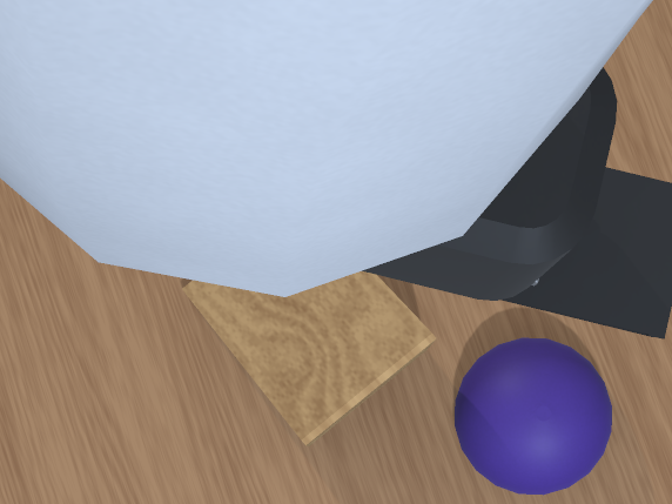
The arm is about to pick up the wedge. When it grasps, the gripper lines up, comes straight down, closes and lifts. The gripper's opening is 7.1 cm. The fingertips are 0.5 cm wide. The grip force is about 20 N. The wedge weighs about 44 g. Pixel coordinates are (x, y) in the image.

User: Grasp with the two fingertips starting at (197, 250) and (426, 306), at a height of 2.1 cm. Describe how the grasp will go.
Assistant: It slips out of the fingers as they lift.
